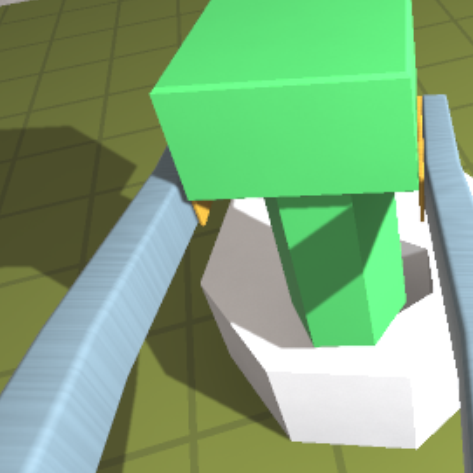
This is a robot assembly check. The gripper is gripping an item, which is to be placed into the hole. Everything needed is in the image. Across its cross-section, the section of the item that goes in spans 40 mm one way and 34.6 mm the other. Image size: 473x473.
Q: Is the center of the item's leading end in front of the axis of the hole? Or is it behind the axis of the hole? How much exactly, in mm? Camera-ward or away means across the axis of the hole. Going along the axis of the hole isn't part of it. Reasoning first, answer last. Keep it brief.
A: Tip at (348, 302), hole at (385, 273)
Gap along the axis ≈ 11.9 mm
Pushed straight in, it lands at (352, 322)
Its miss has a component of 43.3 px toward the viewer
Scale that way ≈ 2.27 px/mm
Offset = 43.3 / 2.27 = 19.1 mm
Final answer: In front, 19.1 mm
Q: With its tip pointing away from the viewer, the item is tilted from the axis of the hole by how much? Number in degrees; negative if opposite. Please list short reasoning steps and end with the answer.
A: Tip at (348, 302)
50 mm back along its center line: (328, 195)
If it were straight, that would be at (330, 201)
The difference has a component of 7.2 px away from the viewer
At about 2.38 px/mm, that's 7.2 / 2.38 = 3.0 mm
Its back end leans asin(3.0 / 50) = 3° that way, so its tip points toward the viewer
Final answer: -3
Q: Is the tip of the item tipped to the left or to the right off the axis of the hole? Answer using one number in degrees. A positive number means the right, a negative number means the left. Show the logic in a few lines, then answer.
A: Tip at (348, 302)
50 mm back along its center line: (328, 195)
If it were straight, that would be at (330, 201)
The difference has a component of 1.4 px to the left
At about 3.36 px/mm, that's 1.4 / 3.36 = 0.4 mm
Its back end leans asin(0.4 / 50) = 0° that way
Final answer: 0
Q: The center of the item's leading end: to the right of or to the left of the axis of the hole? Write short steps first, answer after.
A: Tip at (348, 302), hole at (385, 273)
Gap along the axis ≈ 11.9 mm
Pushed straight in, it lands at (352, 322)
Its miss has a component of 39.5 px to the left
Scale that way ≈ 2.69 px/mm
Offset = 39.5 / 2.69 = 14.7 mm
Final answer: Left
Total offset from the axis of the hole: 24.1 mm
